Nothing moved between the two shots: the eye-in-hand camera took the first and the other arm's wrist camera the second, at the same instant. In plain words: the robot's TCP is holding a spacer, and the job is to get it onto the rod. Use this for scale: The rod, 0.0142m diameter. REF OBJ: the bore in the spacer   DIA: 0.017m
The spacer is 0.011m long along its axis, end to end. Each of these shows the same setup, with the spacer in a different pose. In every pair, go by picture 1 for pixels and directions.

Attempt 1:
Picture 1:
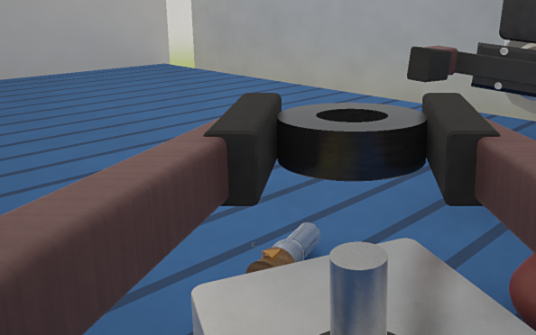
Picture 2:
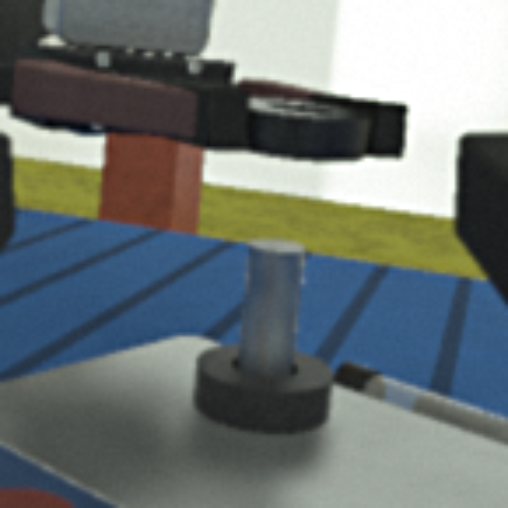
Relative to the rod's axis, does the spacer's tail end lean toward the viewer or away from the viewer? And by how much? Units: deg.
1.8 degrees away

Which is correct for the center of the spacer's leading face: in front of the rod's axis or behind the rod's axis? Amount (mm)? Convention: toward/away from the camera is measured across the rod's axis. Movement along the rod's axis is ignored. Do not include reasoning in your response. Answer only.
0.7 mm behind
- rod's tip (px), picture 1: (358, 255)
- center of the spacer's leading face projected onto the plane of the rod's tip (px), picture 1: (351, 253)
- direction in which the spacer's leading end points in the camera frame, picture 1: [-0.01, 0.99, 0.14]

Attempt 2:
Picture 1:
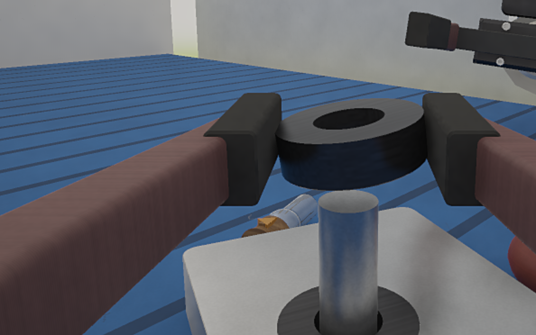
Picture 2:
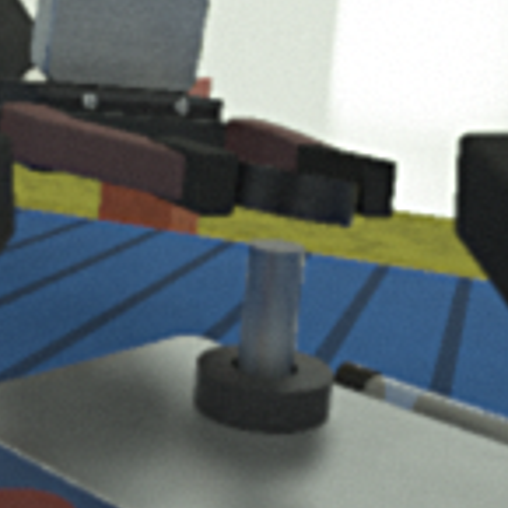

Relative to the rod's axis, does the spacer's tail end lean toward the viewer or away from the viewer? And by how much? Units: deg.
2.6 degrees toward

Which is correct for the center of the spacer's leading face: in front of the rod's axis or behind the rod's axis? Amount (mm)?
3.0 mm behind
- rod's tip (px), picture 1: (348, 200)
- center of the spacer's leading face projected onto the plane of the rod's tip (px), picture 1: (354, 196)
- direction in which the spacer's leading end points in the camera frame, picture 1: [0.13, 0.97, 0.22]

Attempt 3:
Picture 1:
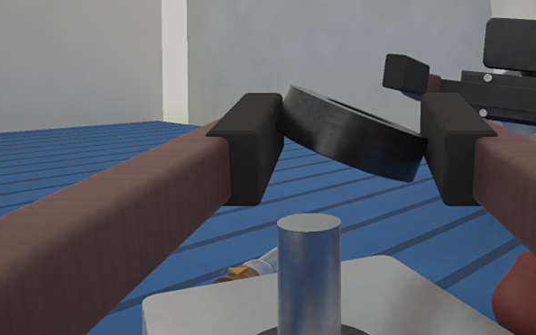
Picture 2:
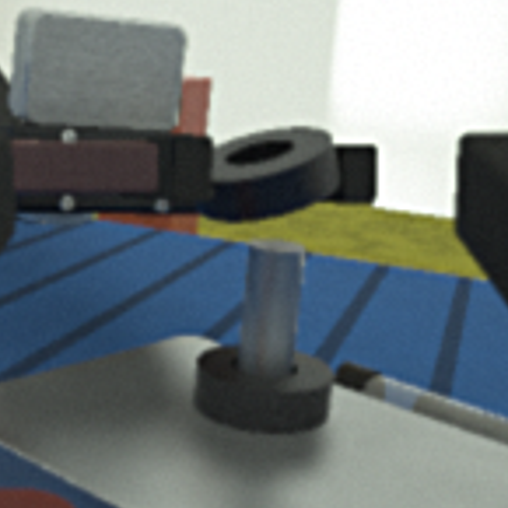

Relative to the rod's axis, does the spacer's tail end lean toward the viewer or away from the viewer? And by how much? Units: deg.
0.7 degrees away

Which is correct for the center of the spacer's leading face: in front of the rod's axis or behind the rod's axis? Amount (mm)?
6.6 mm behind
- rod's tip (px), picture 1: (309, 221)
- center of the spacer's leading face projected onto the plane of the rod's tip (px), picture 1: (343, 213)
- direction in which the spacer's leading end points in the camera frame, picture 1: [-0.37, 0.93, 0.01]

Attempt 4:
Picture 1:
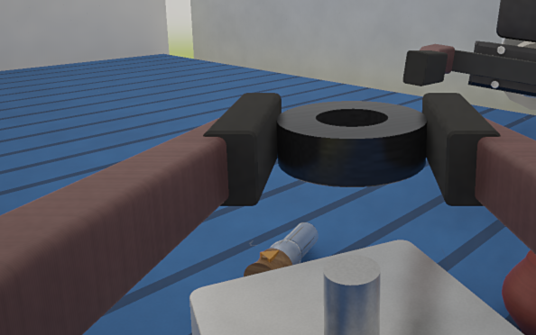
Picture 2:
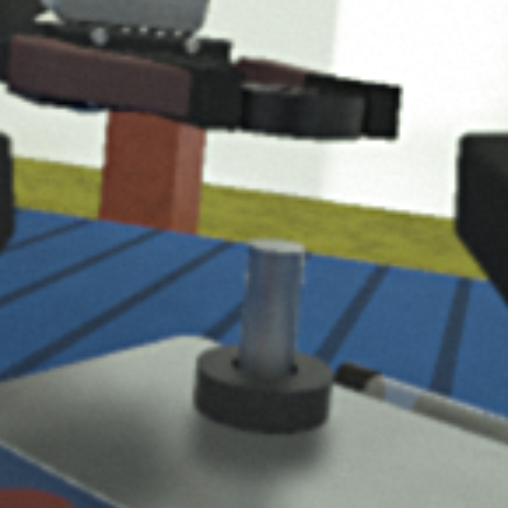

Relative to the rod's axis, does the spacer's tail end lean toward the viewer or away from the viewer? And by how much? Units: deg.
0.0 degrees

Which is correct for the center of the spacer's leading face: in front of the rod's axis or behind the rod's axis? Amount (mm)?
0.0 mm
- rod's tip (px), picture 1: (351, 269)
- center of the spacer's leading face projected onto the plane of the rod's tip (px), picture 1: (351, 269)
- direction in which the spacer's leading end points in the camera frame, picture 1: [0.00, 0.98, 0.20]
